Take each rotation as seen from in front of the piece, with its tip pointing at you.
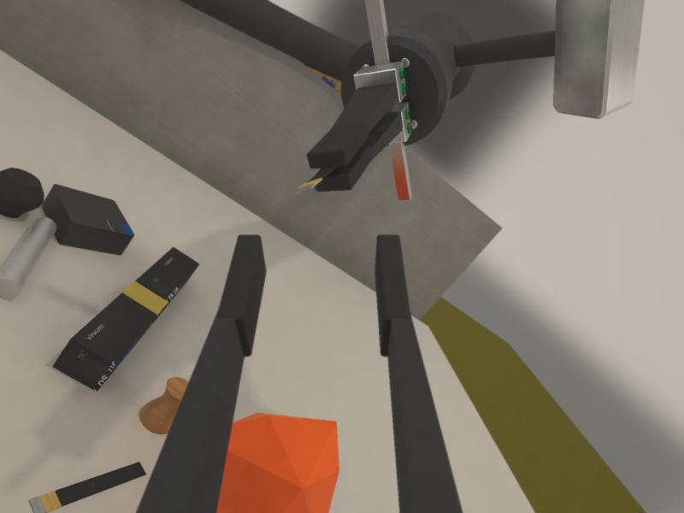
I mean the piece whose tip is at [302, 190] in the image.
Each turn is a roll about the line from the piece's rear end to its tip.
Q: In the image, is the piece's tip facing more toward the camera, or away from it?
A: toward
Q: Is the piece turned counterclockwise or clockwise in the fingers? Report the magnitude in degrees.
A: 12.8 degrees counterclockwise
